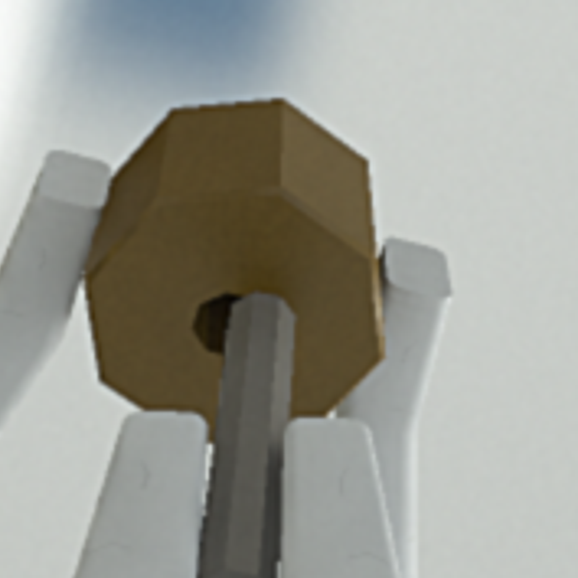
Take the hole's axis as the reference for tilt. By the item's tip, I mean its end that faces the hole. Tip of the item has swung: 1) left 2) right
2
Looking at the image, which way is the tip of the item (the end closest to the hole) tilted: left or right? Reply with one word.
right
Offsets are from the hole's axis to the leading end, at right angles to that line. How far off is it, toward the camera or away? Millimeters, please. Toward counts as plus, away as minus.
+1.8 mm
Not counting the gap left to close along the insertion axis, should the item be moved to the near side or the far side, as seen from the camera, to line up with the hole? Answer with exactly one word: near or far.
far
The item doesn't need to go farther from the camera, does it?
Yes, it does.
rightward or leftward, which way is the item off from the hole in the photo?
rightward
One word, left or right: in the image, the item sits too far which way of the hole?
right
